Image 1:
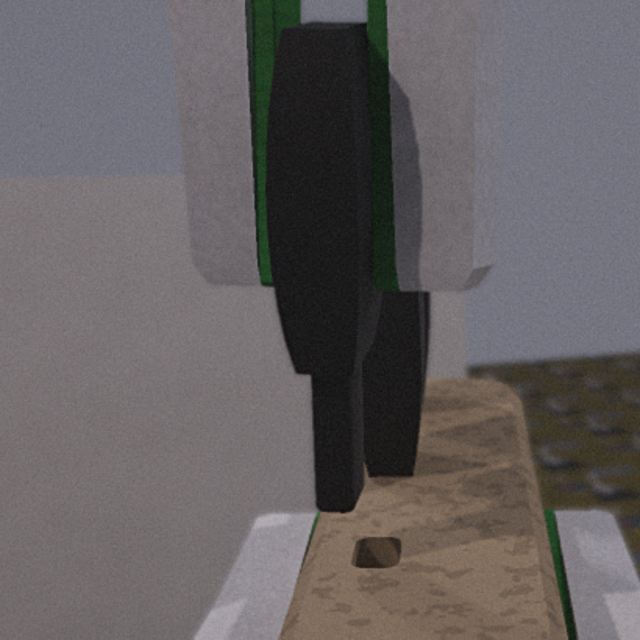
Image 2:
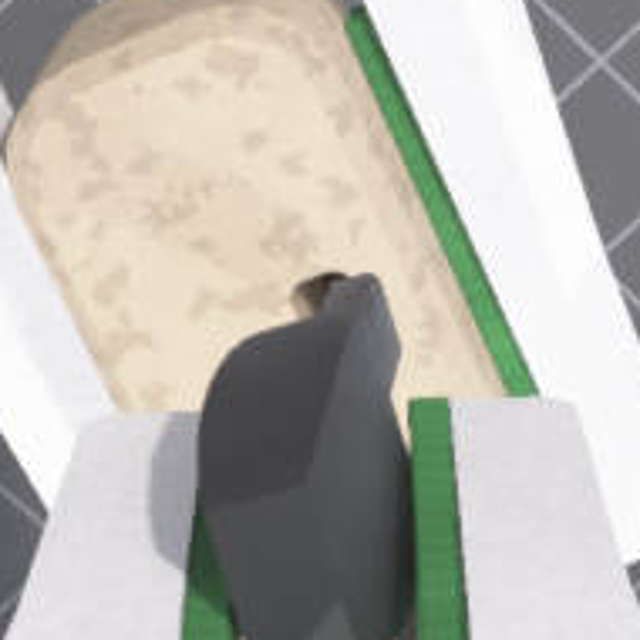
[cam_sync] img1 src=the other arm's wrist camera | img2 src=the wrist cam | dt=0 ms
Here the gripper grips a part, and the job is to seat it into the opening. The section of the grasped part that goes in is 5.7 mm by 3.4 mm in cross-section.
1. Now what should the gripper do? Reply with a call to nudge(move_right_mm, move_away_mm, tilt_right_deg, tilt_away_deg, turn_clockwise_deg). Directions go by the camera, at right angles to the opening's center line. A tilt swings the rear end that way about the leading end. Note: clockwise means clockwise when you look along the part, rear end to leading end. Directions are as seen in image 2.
nudge(-1.8, 2.7, 4, 6, -7)

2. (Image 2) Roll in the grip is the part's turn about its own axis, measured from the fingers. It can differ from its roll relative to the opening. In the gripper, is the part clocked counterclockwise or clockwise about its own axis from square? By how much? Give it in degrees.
counterclockwise, 14.9°

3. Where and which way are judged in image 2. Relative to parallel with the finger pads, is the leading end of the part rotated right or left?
right
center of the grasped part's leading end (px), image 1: (340, 496)
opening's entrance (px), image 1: (377, 552)
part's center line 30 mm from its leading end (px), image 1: (330, 149)
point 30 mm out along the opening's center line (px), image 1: (369, 210)
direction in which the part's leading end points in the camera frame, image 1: [0.00, 0.96, 0.26]
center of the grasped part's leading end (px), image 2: (365, 320)
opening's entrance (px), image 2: (335, 322)
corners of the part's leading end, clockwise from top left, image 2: (324, 282), (378, 267), (406, 358), (352, 372)
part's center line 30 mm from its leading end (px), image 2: (308, 506)
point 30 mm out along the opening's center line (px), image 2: (311, 563)
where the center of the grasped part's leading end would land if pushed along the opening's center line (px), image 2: (367, 284)
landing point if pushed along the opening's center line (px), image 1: (342, 559)
